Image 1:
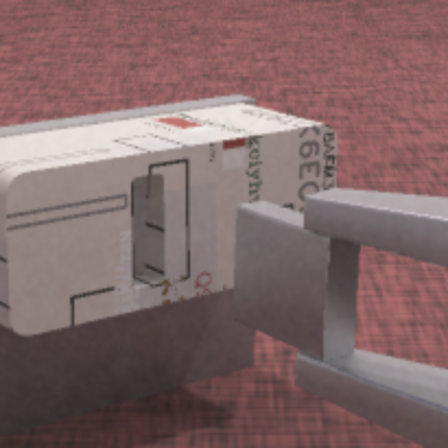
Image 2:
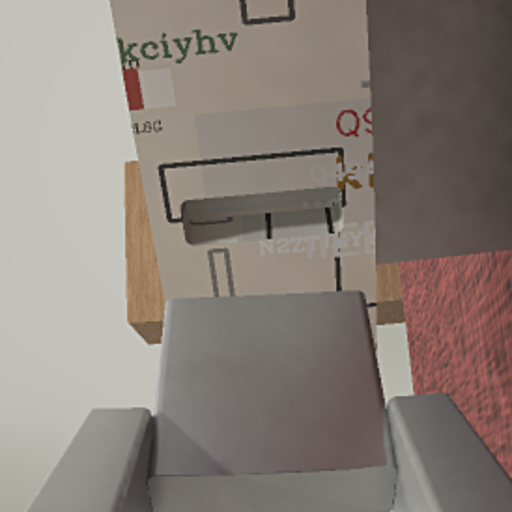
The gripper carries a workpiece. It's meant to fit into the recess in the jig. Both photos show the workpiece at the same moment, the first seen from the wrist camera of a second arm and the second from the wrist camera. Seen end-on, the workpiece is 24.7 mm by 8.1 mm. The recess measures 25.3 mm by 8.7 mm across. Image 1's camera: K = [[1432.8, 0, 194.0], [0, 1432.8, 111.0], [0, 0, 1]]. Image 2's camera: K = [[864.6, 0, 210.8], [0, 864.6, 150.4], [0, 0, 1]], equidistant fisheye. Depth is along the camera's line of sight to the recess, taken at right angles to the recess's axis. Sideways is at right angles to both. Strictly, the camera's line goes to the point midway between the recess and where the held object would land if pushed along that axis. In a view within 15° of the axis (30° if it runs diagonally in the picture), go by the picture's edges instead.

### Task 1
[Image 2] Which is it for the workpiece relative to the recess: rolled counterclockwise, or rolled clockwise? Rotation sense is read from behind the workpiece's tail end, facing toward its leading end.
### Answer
clockwise
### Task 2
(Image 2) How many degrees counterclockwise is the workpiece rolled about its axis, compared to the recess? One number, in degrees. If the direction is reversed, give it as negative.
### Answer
-3
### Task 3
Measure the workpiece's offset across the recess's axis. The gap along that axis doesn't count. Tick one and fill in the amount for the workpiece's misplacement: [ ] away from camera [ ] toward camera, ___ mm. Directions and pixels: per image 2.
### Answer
Toward camera, 5 mm
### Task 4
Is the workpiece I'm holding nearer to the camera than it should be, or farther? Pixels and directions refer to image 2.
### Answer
It's nearer than it should be.
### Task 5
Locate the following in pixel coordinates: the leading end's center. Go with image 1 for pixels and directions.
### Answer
(249,260)
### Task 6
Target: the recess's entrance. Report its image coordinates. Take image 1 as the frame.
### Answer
(148,230)
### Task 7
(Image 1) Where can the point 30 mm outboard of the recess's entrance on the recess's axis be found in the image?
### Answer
(230,263)
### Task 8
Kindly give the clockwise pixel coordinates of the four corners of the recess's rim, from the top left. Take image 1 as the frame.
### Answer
(131,178), (164,172), (165,282), (132,289)
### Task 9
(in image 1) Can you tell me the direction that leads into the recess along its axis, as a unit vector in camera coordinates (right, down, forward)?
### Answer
[-0.58, -0.16, 0.80]
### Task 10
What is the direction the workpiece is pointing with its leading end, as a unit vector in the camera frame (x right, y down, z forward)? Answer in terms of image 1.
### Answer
[-0.58, -0.16, 0.80]
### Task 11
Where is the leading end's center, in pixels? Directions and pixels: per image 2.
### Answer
(266,319)
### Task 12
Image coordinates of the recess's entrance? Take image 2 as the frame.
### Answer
(262,216)
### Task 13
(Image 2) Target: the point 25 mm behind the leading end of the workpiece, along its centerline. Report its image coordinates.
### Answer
(272,472)
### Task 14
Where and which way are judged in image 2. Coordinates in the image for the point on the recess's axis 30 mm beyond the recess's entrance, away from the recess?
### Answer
(268,343)
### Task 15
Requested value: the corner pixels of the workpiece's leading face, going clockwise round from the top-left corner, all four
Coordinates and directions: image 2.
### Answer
(164,298), (365,289), (363,338), (170,347)
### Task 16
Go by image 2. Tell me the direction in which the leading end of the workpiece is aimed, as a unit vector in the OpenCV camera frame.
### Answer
[0.02, -0.48, 0.88]
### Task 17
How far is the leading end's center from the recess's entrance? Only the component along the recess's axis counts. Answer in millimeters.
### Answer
31 mm
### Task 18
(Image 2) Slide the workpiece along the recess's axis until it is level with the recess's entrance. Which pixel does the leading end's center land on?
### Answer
(260,192)
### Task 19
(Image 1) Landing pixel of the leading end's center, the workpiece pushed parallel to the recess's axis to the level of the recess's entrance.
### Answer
(165,228)
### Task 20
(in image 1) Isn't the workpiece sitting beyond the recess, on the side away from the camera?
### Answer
Yes
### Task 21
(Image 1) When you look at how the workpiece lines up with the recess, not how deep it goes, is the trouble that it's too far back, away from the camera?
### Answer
Yes
